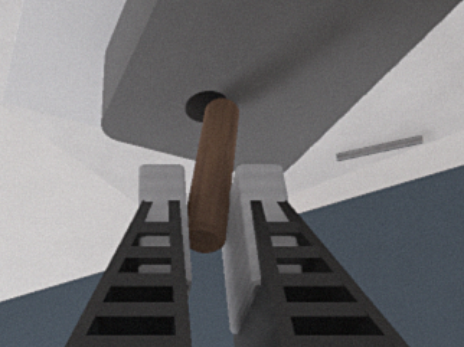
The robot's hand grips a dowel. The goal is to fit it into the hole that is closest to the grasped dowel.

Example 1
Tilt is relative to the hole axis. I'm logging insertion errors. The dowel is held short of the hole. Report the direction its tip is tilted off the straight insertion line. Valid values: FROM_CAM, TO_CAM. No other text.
FROM_CAM
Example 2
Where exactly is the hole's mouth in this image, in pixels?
(206, 107)
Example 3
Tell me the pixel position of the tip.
(222, 111)
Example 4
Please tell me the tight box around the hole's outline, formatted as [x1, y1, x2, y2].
[184, 90, 228, 122]
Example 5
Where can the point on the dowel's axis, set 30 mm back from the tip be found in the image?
(207, 209)
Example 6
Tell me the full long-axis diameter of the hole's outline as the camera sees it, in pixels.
45 px
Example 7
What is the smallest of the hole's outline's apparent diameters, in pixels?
31 px
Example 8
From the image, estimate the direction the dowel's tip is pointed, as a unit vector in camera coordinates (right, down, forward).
[0.20, -0.69, 0.69]
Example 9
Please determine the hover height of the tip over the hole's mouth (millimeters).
2.1 mm
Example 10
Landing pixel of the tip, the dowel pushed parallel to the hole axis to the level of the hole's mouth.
(221, 103)
